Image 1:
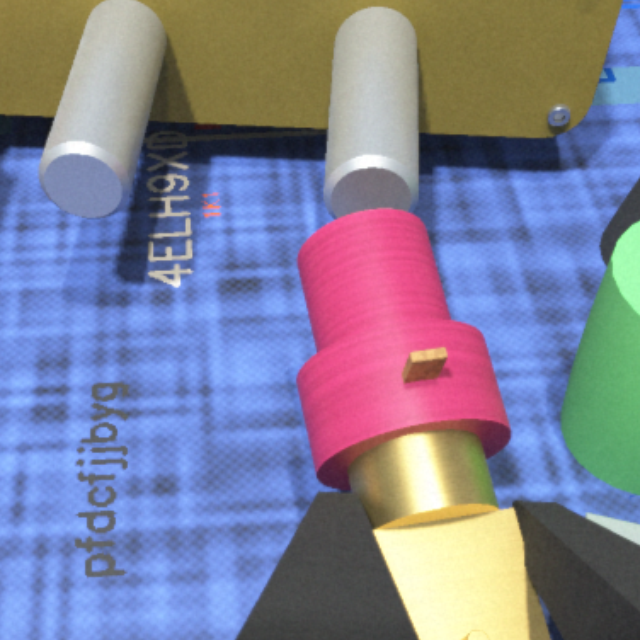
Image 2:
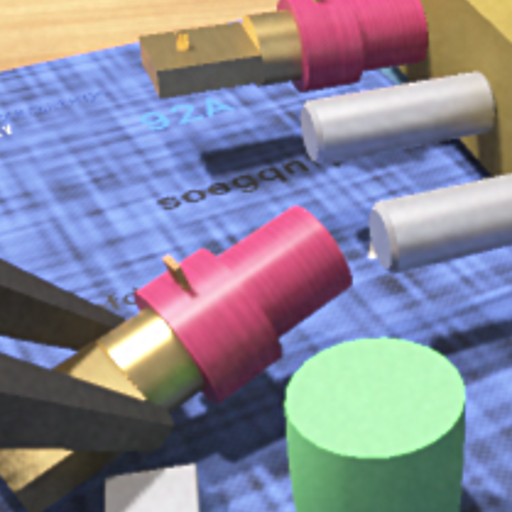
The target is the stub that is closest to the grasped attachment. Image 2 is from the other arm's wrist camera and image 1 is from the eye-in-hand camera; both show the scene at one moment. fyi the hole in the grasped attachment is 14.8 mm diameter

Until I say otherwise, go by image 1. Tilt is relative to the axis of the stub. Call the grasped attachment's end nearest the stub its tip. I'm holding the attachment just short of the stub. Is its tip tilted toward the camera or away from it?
Toward the camera.
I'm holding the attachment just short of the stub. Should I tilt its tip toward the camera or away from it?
Away from the camera.
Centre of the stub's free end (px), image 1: [370, 200]
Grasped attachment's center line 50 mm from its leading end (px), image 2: [95, 403]
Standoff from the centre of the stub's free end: 11.3 mm
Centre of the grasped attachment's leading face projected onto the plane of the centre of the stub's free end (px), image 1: [363, 197]
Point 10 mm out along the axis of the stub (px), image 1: [369, 244]
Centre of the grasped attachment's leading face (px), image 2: [322, 246]
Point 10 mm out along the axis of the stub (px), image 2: [331, 250]
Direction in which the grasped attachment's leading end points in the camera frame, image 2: [0.73, -0.54, 0.42]
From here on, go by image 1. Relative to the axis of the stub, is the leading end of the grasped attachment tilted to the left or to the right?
Left
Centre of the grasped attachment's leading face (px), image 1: [361, 247]
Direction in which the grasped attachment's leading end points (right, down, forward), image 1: [-0.17, -0.93, 0.33]
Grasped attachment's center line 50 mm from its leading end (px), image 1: [442, 574]
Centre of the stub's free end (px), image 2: [379, 239]
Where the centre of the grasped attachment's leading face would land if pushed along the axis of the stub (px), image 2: [377, 234]
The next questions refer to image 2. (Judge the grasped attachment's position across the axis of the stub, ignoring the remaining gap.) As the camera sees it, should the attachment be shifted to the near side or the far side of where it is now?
the near side
